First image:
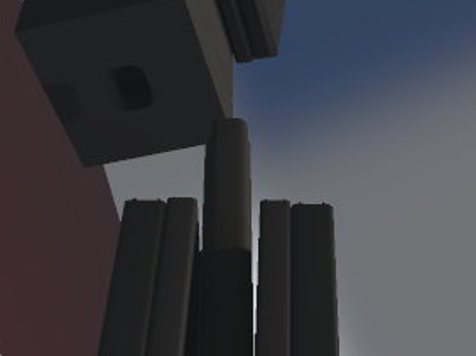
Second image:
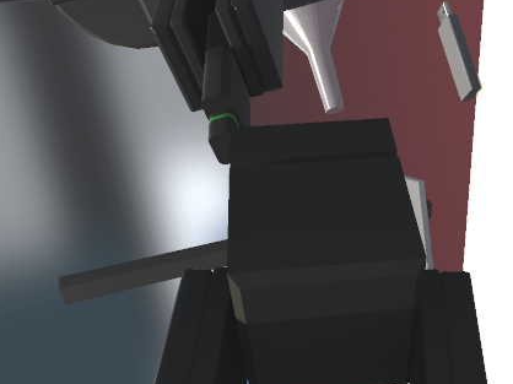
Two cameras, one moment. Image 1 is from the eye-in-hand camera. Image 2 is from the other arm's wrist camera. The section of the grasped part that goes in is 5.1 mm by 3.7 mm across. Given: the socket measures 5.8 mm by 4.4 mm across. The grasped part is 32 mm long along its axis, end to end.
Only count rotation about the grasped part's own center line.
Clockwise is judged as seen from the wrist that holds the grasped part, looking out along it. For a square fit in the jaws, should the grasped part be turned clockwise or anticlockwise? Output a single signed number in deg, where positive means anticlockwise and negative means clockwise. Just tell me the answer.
0.0

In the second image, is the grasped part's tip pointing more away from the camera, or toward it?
Toward
